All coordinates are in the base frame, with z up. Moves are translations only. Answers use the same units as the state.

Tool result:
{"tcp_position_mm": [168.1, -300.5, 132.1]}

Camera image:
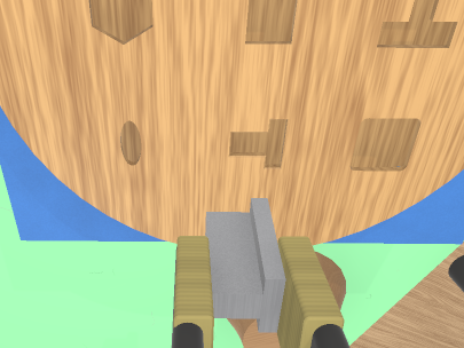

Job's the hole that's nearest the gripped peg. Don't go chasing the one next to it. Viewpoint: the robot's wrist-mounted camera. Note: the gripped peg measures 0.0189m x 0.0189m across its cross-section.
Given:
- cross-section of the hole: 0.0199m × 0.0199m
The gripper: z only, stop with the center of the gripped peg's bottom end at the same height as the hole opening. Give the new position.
[168.1, -300.5, 91.2]
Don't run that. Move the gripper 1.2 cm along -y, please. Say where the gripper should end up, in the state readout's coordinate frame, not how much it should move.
[168.1, -312.5, 132.1]
